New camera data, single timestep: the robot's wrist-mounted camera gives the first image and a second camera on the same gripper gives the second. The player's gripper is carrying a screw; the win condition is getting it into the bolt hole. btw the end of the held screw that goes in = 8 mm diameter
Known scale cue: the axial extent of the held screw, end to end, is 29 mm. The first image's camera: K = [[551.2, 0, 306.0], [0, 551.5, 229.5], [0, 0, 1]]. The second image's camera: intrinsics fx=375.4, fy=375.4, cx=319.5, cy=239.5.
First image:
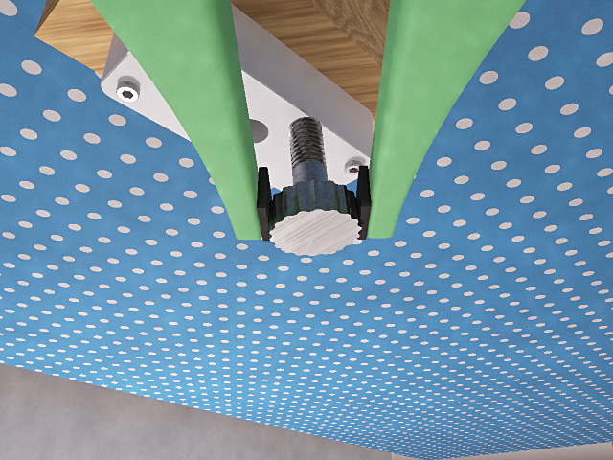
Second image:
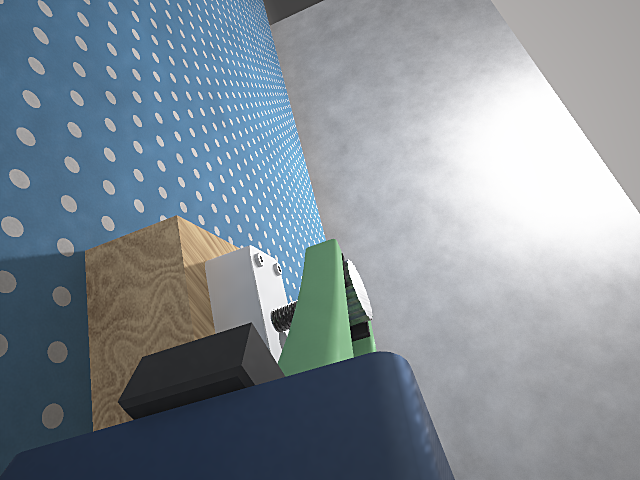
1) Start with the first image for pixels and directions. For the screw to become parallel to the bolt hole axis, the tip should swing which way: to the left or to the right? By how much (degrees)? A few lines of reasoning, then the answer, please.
Tip at (305, 127)
20 mm back along its center line: (312, 198)
If it were straight, that would be at (305, 198)
The difference has a component of 6.6 px to the right
At about 4.62 px/mm, that's 6.6 / 4.62 = 1.4 mm
Its back end leans asin(1.4 / 20) = 4° that way, so its tip points to the left
So: 4° right
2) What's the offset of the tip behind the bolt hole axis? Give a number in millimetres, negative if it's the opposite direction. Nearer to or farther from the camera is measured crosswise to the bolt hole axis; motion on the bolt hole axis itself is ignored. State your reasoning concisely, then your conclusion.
The first image: tip at (305, 127), bolt hole at (250, 131)
The second image: tip at (276, 321), bolt hole at (284, 342)
Let g be the gap along the axis, d the offset away from the first image's camera, and s the offset to the right in the first image
s ≈ 13.2 mm
In the first image it looks -2.0 mm out along the axis: 0.76 g + 0.64 d - 0.04 s = -2.0
In the second image it looks -7.0 mm across the axis (down is positive): -0.57 d - 0.82 s = -7.0
Solving: g = 3.7 mm, d = -6.7 mm
So: -6.7
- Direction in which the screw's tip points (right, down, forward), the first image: [-0.07, -0.86, 0.51]
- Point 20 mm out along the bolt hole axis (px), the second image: (338, 326)
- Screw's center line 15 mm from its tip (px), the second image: (318, 305)
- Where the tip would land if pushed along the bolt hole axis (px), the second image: (265, 324)
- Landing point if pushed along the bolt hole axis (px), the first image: (305, 115)
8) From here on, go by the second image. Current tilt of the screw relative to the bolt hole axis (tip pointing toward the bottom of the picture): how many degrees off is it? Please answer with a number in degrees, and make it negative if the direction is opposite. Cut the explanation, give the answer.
+3
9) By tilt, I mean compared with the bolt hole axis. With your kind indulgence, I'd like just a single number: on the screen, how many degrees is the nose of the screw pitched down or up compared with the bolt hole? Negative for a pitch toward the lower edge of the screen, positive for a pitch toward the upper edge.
-3°
